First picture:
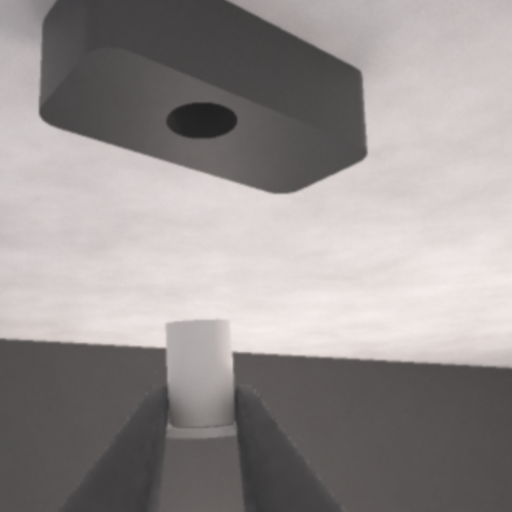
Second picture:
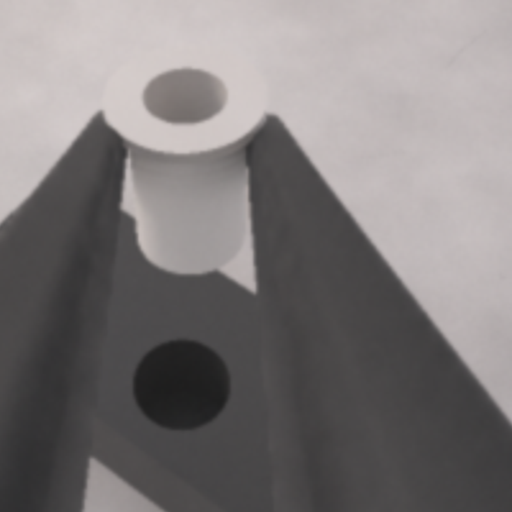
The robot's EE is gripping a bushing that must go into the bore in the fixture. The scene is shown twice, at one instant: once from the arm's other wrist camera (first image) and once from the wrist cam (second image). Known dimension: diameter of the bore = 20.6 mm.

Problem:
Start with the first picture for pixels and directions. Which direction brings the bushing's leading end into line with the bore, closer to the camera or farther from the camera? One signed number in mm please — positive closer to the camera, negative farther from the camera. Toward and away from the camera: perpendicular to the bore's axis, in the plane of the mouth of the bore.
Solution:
-1.2
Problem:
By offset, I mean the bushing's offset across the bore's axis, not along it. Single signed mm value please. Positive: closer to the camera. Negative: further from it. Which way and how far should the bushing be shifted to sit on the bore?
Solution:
-1.2
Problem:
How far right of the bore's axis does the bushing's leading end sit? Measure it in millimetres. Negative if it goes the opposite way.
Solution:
-1.7
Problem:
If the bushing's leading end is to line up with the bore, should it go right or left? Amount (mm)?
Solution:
right, 1.7 mm
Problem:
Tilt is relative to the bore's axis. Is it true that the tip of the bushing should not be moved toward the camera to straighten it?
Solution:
Yes
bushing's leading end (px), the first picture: (197, 321)
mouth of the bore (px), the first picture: (201, 121)
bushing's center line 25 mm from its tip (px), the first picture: (202, 415)
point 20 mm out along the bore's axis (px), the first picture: (202, 187)
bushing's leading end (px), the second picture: (191, 232)
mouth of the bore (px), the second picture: (181, 383)
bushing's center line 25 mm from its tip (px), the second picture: (186, 118)
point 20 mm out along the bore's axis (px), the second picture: (181, 338)
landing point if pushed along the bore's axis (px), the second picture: (189, 388)
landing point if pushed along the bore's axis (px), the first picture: (195, 119)
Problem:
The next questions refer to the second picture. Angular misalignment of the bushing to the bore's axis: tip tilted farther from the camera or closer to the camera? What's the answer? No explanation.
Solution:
closer
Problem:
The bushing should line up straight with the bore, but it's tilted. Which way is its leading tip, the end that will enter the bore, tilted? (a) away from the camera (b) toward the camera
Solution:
b
